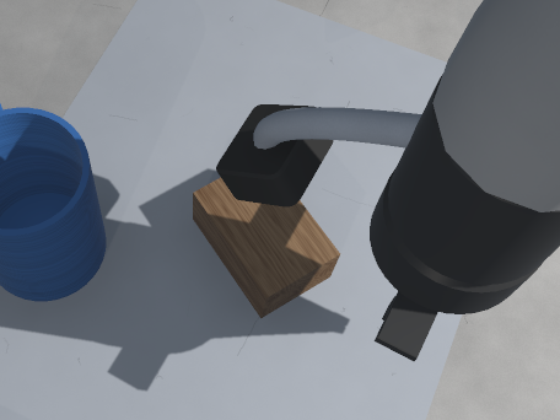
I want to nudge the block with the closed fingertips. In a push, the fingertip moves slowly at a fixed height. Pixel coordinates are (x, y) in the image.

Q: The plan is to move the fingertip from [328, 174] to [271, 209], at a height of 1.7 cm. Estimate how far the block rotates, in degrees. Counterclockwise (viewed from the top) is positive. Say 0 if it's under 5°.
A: 14

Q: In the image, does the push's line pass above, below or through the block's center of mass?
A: Above it

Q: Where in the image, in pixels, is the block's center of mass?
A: [262, 235]

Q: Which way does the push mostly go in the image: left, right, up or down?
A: left
